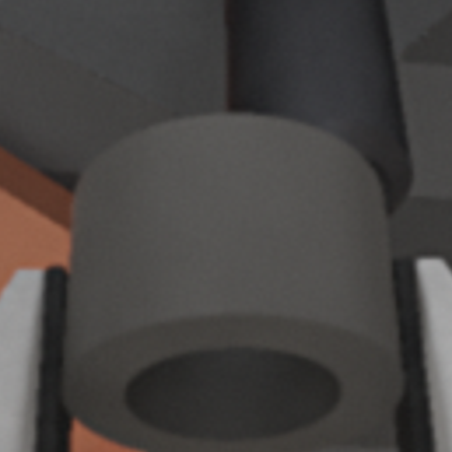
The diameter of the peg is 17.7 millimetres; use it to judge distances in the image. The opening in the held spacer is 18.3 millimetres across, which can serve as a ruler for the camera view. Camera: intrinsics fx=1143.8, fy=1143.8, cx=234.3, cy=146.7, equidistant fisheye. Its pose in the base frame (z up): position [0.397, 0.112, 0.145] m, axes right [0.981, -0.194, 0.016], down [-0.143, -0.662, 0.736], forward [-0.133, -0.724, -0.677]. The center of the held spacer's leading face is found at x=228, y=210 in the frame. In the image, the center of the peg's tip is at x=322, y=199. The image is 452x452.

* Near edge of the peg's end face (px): x=321, y=150
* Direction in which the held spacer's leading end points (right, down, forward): [-0.03, -0.79, 0.61]
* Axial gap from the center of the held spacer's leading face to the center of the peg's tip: 1.3 mm
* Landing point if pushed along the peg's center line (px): x=227, y=199
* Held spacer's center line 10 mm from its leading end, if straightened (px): x=229, y=298

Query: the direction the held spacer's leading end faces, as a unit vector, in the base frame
[0.01, 0.08, -1.00]

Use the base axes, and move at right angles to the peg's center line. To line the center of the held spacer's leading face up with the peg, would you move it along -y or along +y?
-y

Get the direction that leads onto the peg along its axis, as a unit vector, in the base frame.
[0.00, 0.00, -1.00]

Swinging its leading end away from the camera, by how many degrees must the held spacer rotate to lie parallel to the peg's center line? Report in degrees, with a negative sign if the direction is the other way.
+5

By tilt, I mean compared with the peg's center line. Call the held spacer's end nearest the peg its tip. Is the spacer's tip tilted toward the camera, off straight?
Yes.

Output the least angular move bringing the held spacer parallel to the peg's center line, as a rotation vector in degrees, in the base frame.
[-5, 0, 0]
